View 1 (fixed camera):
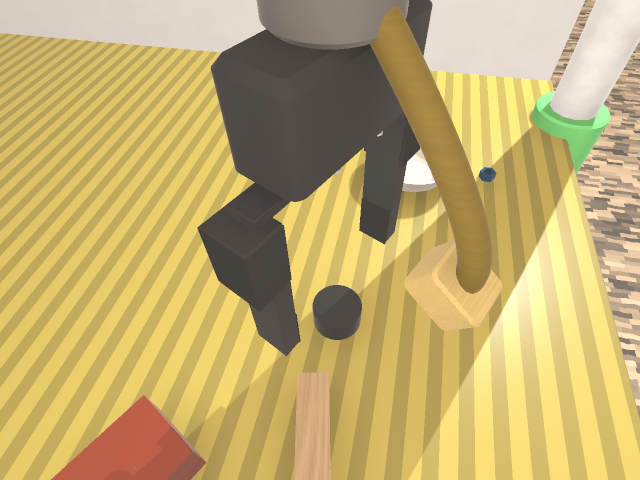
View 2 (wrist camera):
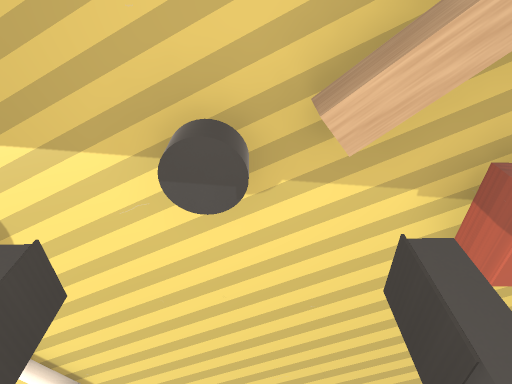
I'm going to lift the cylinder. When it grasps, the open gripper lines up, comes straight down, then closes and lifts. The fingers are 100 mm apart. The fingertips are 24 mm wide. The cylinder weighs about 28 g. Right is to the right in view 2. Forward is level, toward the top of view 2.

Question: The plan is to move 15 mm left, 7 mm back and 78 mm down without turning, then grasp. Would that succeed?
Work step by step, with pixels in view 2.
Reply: Open fingertips: [107, 166] and [302, 163]
Their height above the table: 6 mm
Way in: clear.
The fingers overlap it by 16 mm from their tips.
Width at the pads: 42 mm
Once gripped, the pads press on it head-on.
Weight: about 28 g
Center of mass: [206, 167], 1 mm horizontally from the middle of where it's gripped
The pads can hold that.
Answer: Yes

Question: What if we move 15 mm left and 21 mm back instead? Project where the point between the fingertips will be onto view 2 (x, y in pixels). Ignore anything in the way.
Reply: [182, 312]

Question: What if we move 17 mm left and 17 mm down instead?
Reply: [176, 230]

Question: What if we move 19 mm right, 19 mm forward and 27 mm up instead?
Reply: [303, 298]

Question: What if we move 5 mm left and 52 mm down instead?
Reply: [219, 177]

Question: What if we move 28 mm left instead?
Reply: [129, 267]

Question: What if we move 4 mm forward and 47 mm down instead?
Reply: [231, 176]
